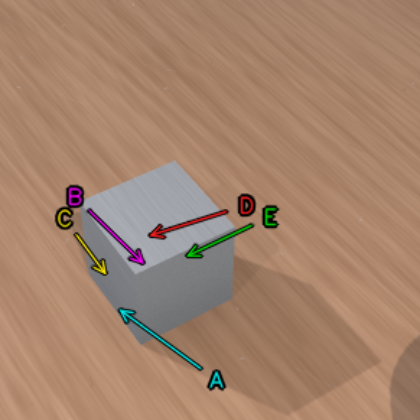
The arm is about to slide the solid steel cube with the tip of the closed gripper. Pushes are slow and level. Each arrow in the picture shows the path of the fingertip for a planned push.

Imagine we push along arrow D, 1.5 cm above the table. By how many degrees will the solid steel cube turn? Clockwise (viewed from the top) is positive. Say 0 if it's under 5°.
-39
